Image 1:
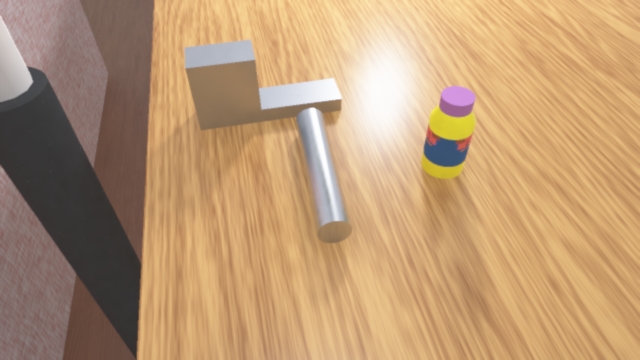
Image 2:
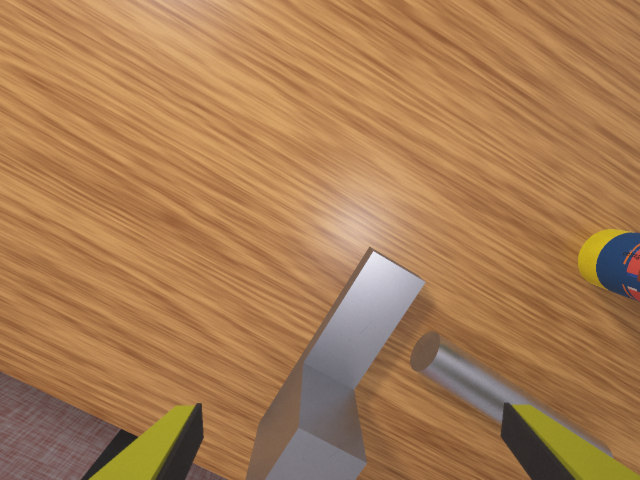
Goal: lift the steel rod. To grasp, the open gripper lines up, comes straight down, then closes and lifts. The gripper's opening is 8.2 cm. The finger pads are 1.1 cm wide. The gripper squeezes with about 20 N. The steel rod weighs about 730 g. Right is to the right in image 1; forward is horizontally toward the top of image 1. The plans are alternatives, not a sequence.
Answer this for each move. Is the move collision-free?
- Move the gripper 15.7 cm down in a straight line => No
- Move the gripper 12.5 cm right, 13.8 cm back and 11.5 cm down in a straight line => No
